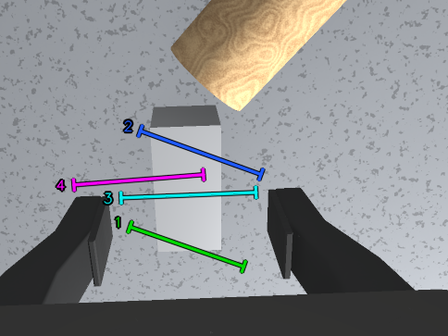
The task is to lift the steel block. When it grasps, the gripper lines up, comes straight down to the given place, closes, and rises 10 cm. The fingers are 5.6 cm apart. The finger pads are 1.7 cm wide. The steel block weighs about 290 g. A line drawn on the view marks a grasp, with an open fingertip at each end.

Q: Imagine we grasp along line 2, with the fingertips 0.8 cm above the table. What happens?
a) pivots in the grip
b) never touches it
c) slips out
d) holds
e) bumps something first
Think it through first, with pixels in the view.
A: Open fingertips: (140, 130) and (260, 174)
Way in: clear.
The fingers overlap it by 1.7 cm from their tips.
Width at the pads: 3.2 cm
Once gripped, the pads press on it head-on.
Weight: about 290 g
Center of mass: (187, 177), 1.2 cm horizontally from the middle of where it's gripped
The pads can hold that.
Answer: d
